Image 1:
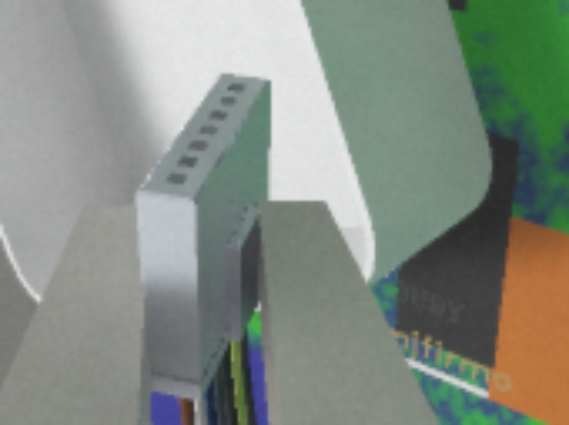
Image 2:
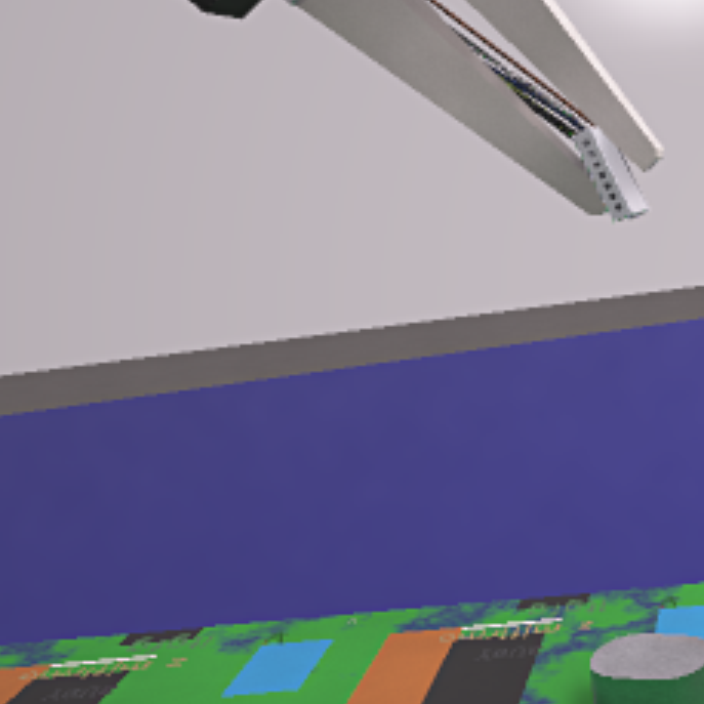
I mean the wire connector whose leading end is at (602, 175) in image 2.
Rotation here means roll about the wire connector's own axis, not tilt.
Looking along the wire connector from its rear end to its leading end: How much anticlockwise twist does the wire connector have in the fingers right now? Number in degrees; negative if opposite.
20
